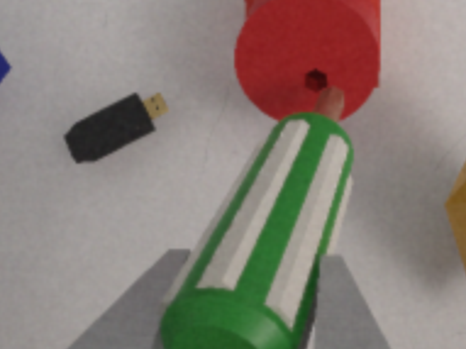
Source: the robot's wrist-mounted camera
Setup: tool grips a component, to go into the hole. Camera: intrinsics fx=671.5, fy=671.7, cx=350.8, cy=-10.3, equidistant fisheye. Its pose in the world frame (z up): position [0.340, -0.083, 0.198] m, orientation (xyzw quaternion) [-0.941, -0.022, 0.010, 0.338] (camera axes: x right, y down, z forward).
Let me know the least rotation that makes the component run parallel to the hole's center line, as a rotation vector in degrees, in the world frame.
[4, 4, 6]
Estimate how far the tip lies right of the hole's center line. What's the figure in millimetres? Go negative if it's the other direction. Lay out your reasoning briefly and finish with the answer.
Tip at (333, 97), hole at (315, 80)
Gap along the axis ≈ 10.5 mm
Pushed straight in, it lands at (334, 81)
Its miss has a component of 18.8 px right
Scale that way ≈ 3.44 px/mm
Offset = 18.8 / 3.44 = 5.5 mm
Answer: +5.5
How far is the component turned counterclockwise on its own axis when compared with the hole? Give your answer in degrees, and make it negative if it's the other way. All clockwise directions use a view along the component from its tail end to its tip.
0
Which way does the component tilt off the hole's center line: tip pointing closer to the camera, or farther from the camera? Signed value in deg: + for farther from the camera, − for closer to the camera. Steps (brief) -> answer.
If it were straight, the component would be seen about 26° from end-on
It's seen about 23° from end-on
Its tail end leans 26 - 23 = 3° closer to the camera, so its tip points farther from the camera
Answer: +3
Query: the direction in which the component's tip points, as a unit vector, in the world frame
[0.09, 0.79, -0.61]
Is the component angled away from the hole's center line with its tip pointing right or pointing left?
right
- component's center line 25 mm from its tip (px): (317, 134)
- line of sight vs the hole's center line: 25°
